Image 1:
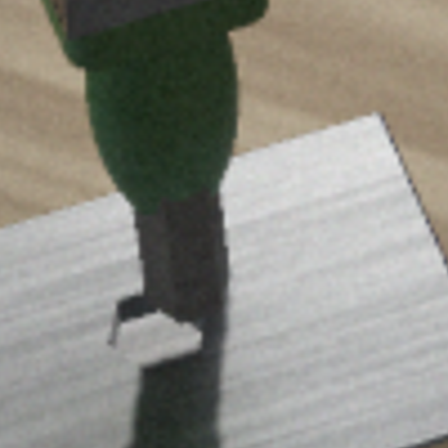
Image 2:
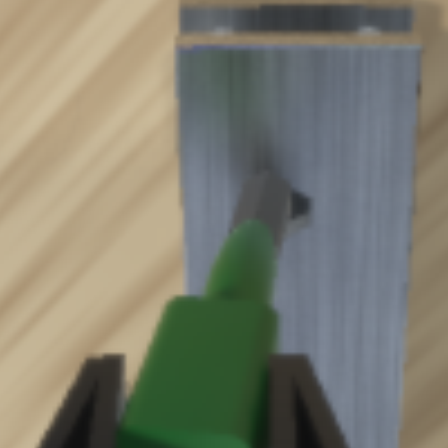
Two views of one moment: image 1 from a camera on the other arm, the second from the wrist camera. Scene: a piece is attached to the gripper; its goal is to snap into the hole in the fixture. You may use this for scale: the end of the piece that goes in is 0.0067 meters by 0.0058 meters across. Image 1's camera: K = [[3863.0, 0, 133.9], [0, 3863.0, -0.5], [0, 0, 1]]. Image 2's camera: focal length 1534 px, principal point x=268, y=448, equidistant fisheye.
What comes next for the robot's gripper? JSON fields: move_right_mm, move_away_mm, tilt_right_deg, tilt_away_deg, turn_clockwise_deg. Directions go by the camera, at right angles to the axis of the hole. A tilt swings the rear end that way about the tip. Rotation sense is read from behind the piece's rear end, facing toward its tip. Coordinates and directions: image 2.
{"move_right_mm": 1.9, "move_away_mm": 3.2, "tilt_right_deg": 9, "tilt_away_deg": 0, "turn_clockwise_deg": 0}
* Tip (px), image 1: x=188, y=291
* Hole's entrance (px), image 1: x=157, y=328
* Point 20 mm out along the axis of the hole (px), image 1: x=145, y=186
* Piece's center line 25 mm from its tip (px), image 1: x=159, y=69
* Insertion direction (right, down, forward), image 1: [0.04, 0.57, 0.82]
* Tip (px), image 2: x=268, y=192
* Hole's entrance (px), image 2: x=284, y=212
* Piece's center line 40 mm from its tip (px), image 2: x=211, y=394
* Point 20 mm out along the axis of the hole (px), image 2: x=286, y=305
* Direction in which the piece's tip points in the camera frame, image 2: [0.14, -0.64, 0.75]
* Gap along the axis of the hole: 0.001 m
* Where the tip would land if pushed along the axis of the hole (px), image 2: x=268, y=190
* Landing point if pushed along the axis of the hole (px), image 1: x=189, y=295
